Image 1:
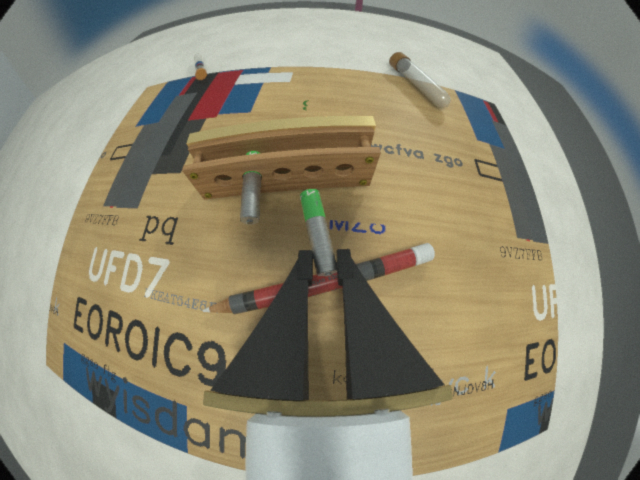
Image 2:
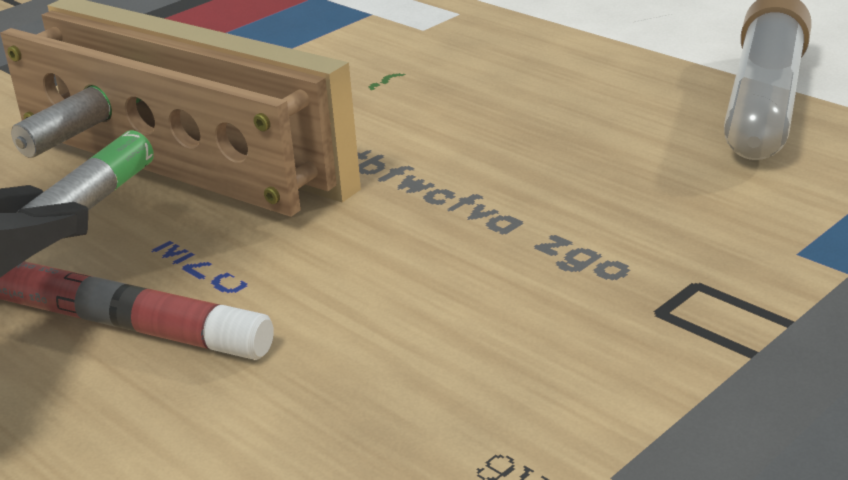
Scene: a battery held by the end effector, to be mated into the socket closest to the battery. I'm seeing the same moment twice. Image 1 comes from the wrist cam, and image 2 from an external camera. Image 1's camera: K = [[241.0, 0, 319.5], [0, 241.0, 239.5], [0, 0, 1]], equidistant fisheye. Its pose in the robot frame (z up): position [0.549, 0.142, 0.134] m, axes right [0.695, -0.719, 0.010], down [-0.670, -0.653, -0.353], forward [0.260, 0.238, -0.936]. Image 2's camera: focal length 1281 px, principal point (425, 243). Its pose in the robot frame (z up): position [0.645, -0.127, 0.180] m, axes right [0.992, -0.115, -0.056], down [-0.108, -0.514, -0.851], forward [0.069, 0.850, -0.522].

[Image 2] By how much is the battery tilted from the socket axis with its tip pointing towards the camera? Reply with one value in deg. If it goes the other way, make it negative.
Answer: -5
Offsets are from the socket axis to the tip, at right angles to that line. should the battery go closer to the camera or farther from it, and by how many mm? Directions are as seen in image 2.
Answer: closer to the camera, 2.5 mm
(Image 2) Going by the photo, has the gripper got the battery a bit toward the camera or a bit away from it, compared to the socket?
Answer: A bit away from the camera, 2.5 mm.
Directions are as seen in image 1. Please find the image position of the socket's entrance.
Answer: (313, 171)
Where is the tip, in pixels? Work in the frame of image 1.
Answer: (309, 193)
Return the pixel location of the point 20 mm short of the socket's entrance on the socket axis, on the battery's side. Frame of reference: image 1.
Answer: (315, 202)
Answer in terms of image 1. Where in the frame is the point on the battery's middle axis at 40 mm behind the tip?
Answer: (325, 265)
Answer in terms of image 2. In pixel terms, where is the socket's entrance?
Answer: (184, 128)
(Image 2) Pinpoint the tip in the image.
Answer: (138, 147)
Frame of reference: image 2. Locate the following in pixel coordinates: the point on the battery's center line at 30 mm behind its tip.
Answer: (66, 201)
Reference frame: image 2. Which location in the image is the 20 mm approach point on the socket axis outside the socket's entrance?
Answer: (132, 158)
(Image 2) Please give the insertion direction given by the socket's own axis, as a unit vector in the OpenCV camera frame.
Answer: [0.57, -0.46, 0.68]
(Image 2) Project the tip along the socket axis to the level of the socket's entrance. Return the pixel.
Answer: (176, 125)
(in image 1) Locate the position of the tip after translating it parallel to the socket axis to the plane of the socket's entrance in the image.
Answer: (307, 171)
